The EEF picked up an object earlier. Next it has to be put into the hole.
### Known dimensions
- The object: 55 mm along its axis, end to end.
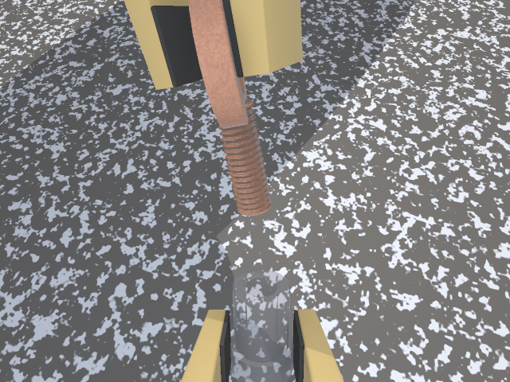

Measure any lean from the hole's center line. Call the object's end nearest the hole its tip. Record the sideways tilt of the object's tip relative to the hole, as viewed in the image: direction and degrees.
Right, 9°
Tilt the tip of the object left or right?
Left
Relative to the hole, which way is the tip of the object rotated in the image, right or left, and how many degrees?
Right, 9 degrees
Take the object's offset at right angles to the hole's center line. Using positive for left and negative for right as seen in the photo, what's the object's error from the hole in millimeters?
+2 mm
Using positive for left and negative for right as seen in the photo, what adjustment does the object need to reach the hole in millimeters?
-2 mm
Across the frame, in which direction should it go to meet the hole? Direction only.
right
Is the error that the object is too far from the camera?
No
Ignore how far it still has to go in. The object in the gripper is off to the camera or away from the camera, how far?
To the camera, 1 mm.
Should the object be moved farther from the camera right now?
Yes
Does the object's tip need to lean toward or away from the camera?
It needs to lean toward the camera.
